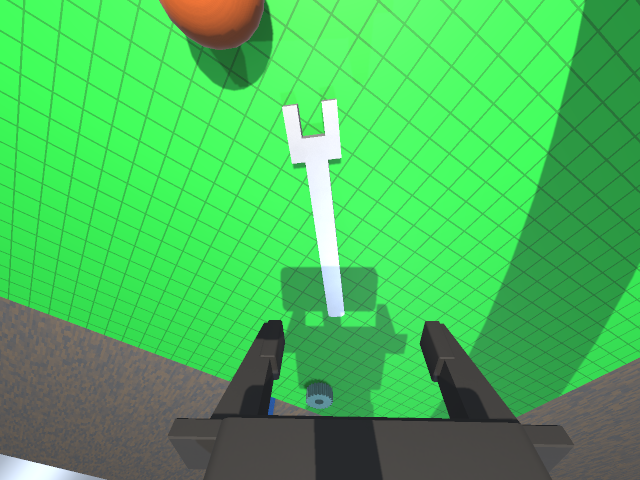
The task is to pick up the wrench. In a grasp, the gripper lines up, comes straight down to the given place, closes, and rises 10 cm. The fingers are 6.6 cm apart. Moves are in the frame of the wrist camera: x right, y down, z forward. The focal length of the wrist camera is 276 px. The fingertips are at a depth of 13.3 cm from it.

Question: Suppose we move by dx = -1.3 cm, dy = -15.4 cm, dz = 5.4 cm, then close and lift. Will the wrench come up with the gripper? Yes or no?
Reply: No

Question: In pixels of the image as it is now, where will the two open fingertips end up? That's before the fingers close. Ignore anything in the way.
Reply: (275, 79) and (373, 76)

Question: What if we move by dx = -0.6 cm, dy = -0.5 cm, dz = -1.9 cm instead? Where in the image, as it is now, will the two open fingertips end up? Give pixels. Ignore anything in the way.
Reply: (263, 335) and (423, 336)

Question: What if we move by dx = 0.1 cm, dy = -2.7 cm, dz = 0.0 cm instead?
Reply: (285, 275) and (422, 275)
